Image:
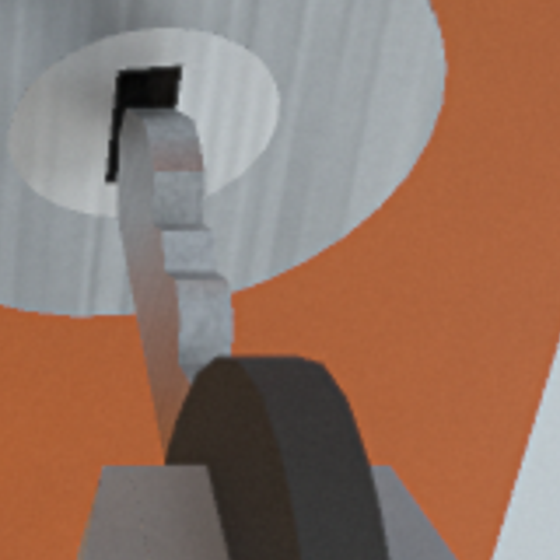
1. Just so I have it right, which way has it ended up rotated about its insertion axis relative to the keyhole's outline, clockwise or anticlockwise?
Clockwise
